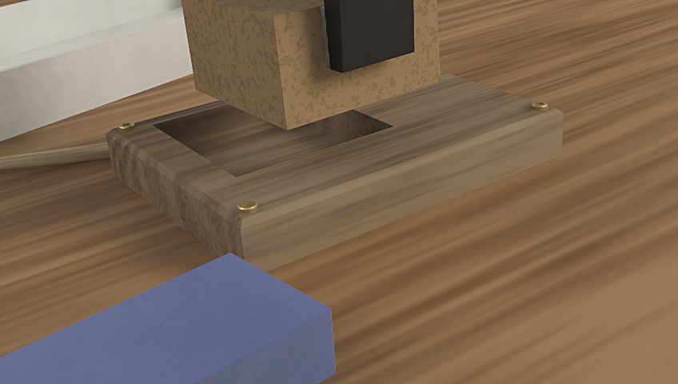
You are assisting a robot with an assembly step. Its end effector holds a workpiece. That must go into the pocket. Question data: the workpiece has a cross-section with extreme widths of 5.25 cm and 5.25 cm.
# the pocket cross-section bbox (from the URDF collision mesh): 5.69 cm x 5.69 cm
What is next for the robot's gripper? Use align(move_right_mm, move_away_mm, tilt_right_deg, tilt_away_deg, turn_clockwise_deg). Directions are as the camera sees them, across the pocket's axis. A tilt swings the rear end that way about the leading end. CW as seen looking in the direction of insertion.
align(-14.8, 18.0, 2, -1, 0)
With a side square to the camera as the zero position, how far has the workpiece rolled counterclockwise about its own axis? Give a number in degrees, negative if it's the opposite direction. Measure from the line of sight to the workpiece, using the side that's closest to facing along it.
32
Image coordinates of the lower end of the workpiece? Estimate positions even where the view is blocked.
(314, 85)
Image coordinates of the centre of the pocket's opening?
(270, 125)
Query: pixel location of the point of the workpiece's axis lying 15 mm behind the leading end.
(309, 35)
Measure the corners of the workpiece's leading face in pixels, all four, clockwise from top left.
(195, 89), (336, 50), (440, 81), (287, 130)
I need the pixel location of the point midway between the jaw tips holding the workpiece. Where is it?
(309, 41)
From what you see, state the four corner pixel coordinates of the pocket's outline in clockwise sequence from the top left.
(152, 124), (296, 85), (394, 126), (236, 177)
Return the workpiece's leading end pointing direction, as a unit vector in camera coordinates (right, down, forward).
[0.09, 0.91, 0.41]
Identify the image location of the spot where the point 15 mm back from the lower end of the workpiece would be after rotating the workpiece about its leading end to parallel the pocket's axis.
(311, 36)
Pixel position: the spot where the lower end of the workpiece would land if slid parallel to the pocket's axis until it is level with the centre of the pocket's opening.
(319, 142)
